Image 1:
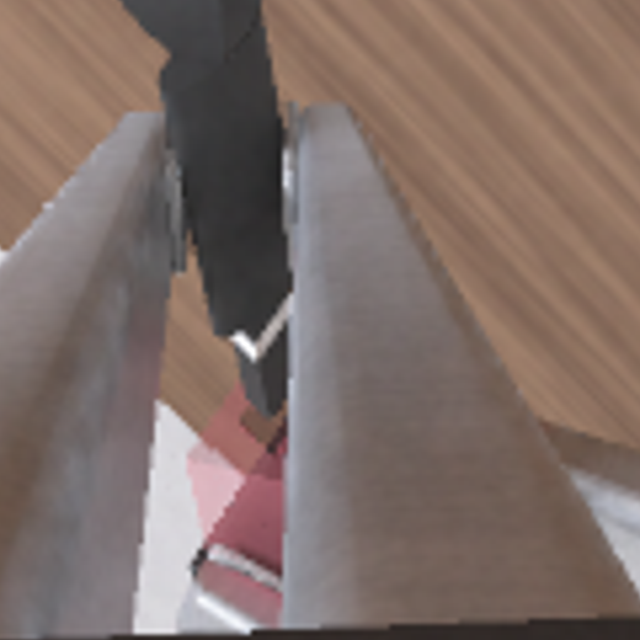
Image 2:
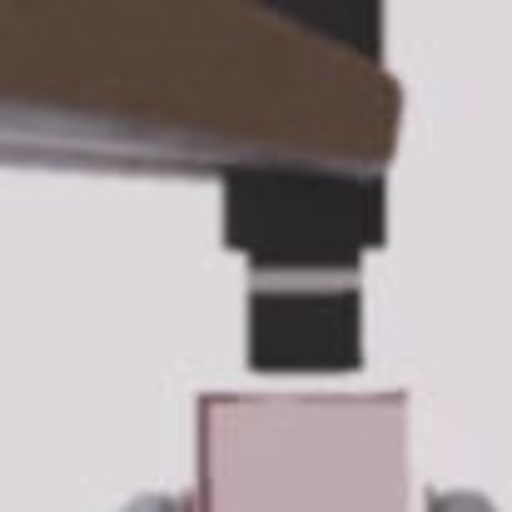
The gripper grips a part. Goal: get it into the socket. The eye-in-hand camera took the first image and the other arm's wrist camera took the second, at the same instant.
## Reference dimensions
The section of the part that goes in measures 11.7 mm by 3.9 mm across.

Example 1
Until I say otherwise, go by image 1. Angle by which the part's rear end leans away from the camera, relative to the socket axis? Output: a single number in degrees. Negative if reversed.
0
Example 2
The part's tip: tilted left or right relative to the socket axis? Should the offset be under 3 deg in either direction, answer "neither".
neither
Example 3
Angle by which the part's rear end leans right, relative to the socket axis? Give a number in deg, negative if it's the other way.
0
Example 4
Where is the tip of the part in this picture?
(279, 382)
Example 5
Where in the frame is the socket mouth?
(282, 400)
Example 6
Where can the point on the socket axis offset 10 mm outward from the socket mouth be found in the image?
(266, 323)
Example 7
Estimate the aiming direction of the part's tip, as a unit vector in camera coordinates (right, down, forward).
[0.14, 0.85, 0.51]
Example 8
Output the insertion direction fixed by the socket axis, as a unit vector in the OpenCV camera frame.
[0.14, 0.85, 0.51]
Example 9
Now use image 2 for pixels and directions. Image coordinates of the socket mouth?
(305, 396)
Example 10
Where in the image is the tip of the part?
(306, 373)
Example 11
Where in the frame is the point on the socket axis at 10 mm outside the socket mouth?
(304, 297)
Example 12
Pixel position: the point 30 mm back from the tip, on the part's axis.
(303, 77)
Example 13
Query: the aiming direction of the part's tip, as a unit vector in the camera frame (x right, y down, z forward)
[0.01, 1.00, -0.03]
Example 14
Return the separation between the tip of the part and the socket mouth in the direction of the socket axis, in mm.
2 mm
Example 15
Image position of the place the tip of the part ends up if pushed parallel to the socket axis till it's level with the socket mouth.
(306, 396)
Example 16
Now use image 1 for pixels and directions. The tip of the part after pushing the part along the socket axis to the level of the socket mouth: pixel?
(282, 399)
